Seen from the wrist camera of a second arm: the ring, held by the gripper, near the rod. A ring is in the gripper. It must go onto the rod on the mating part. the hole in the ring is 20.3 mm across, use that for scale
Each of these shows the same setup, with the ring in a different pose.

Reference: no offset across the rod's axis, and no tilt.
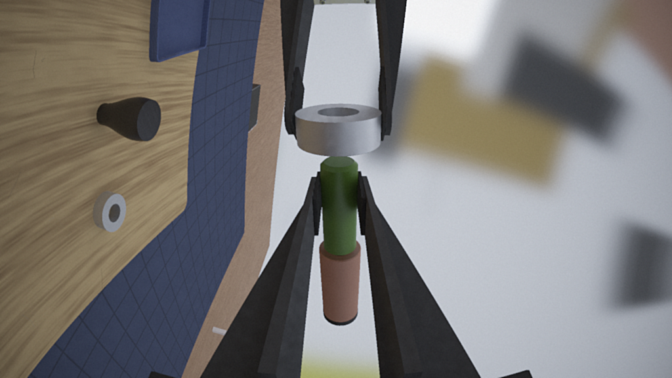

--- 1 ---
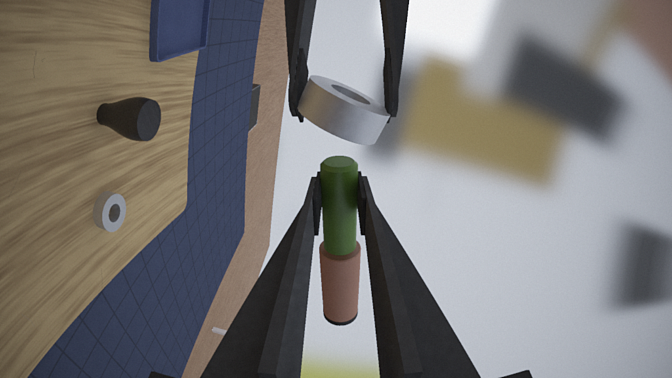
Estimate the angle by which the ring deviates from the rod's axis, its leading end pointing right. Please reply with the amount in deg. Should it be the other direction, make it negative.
-26
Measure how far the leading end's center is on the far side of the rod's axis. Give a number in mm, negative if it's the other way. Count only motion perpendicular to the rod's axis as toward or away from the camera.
-1.6
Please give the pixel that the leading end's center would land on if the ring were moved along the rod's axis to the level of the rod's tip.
(337, 162)
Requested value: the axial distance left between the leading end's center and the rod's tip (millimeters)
20.8

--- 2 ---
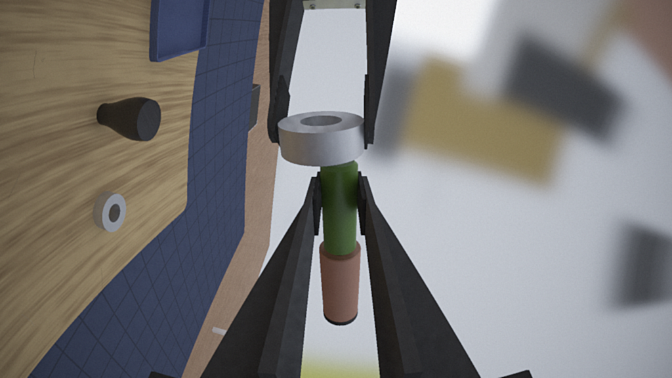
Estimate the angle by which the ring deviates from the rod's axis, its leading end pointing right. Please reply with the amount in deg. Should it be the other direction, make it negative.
1
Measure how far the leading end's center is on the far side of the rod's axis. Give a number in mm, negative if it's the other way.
-1.2
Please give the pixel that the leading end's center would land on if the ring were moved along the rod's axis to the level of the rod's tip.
(322, 162)
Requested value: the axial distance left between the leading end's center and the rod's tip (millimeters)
6.6

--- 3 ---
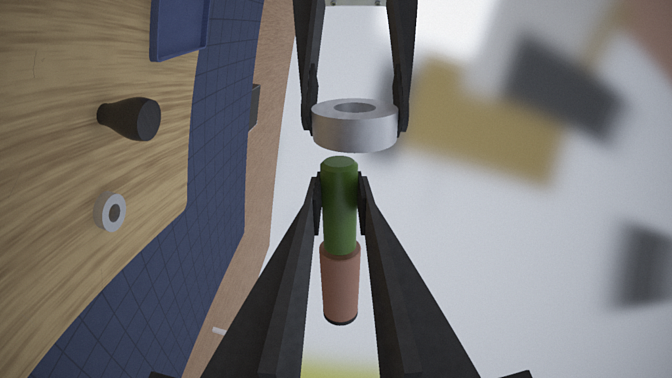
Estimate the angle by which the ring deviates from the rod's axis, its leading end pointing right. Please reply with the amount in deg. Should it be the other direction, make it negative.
0
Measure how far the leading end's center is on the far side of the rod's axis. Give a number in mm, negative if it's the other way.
0.4
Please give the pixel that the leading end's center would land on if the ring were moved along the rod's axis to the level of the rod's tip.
(354, 160)
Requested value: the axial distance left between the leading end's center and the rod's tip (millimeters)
12.6

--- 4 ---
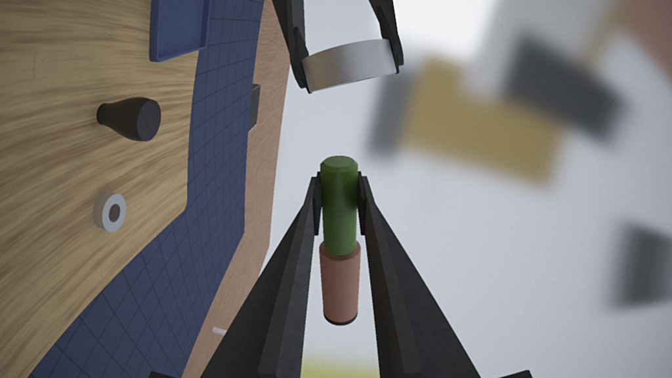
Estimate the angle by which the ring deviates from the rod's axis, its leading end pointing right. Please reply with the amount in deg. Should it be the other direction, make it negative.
13
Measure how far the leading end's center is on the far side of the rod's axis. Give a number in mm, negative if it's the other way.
0.0
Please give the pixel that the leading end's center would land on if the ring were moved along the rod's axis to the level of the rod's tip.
(352, 161)
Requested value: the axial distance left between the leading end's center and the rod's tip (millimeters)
40.1

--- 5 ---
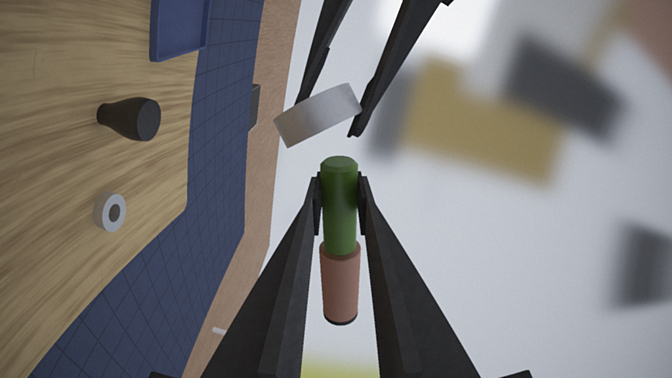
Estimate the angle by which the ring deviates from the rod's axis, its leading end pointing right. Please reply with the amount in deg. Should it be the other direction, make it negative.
25
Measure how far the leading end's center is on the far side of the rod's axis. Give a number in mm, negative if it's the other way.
0.1
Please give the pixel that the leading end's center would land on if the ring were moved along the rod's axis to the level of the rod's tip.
(325, 161)
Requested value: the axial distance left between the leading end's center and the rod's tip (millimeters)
16.8

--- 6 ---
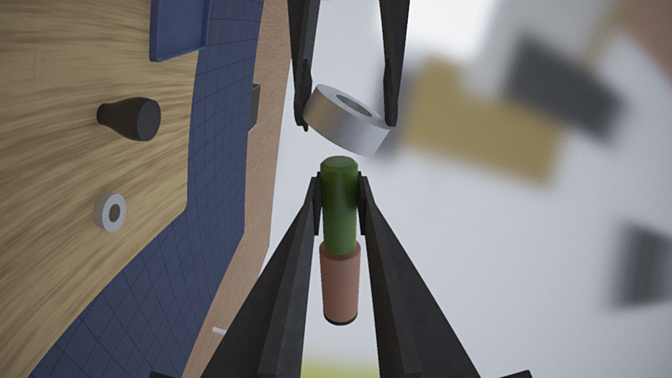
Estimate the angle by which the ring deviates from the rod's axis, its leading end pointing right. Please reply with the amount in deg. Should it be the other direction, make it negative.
-30
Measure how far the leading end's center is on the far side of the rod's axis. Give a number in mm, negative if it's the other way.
1.8
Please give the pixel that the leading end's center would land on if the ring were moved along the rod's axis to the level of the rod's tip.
(339, 159)
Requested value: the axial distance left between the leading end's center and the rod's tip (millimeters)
15.2
